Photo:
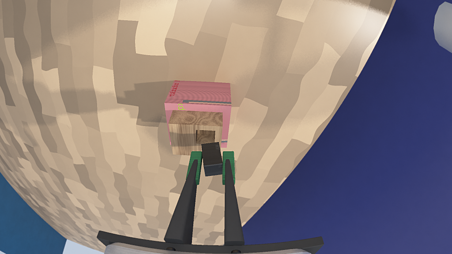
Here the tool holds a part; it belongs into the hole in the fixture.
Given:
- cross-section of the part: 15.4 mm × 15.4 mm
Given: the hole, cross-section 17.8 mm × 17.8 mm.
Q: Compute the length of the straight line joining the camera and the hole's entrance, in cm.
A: 18.5 cm
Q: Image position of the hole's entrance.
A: (205, 137)
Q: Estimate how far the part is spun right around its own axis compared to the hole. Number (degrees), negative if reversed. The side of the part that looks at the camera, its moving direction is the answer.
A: -5.4
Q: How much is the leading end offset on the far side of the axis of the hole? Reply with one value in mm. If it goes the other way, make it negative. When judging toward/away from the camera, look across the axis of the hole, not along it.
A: 1.6
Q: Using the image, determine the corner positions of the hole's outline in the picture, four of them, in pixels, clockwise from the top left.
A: (195, 129), (215, 130), (214, 144), (196, 143)
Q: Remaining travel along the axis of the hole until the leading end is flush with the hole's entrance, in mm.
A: 12.0 mm
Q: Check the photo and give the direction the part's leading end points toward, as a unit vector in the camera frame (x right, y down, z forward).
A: [-0.16, -0.66, 0.73]
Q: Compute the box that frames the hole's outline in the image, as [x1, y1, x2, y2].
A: [195, 129, 215, 144]
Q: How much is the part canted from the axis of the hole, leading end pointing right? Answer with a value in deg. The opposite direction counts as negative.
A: -8.6
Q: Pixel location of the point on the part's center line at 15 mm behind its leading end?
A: (212, 161)
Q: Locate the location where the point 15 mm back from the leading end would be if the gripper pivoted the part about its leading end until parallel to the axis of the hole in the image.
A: (209, 161)
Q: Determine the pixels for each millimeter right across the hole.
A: 1.1
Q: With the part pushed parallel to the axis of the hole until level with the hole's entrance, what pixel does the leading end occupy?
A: (211, 139)
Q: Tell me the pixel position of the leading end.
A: (210, 148)
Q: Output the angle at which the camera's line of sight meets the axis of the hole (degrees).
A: 43.6
